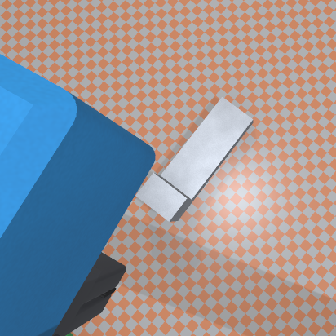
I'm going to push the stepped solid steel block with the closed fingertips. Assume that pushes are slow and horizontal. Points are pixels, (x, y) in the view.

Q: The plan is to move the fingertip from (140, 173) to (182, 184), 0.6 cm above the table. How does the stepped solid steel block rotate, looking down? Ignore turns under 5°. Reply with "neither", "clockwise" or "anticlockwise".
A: anticlockwise
